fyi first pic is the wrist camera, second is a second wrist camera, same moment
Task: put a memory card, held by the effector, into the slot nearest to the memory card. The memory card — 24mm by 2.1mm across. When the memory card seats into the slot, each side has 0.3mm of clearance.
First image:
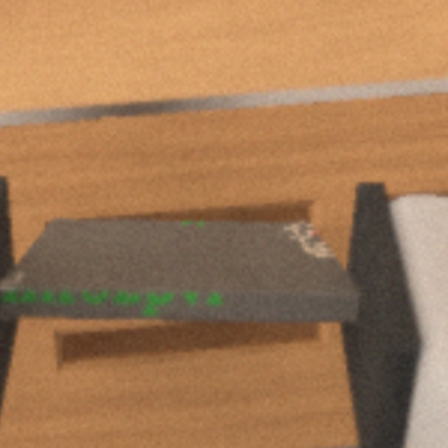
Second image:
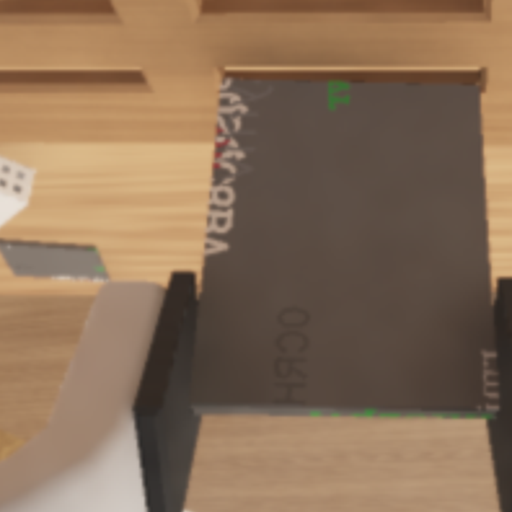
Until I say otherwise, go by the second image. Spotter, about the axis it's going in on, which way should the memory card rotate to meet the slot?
Counterclockwise

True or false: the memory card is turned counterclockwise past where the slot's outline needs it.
False

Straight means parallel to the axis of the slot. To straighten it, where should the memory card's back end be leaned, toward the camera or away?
It should be leaned away from the camera.

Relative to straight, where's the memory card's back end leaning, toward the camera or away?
It's leaning toward the camera.

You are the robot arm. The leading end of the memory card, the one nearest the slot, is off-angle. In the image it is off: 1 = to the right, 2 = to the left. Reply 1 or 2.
2
